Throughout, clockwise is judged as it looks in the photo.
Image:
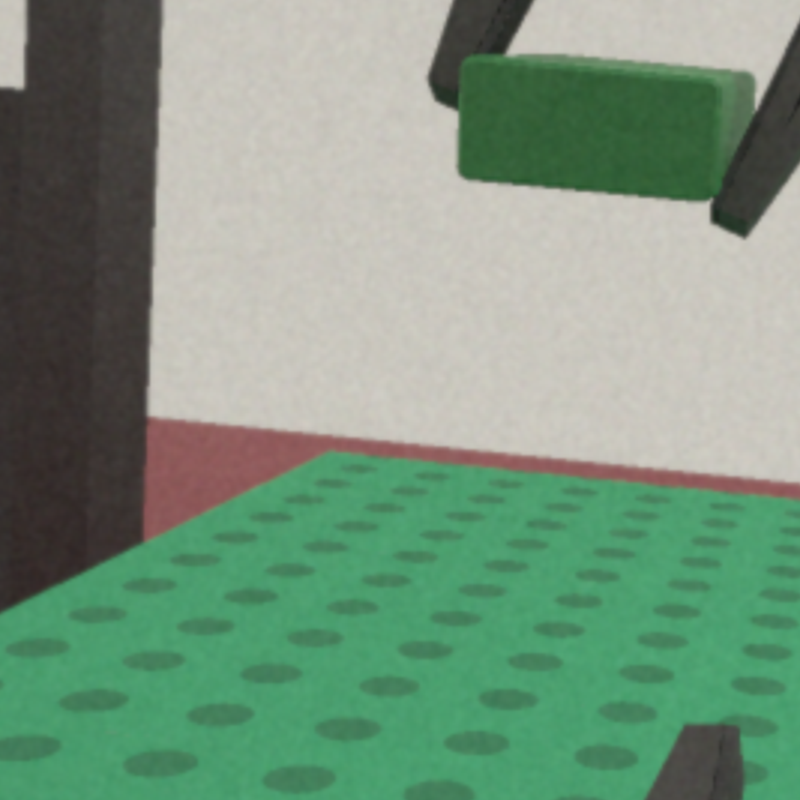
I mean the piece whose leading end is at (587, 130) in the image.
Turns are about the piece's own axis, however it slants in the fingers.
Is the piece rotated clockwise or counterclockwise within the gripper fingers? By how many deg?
18° counterclockwise
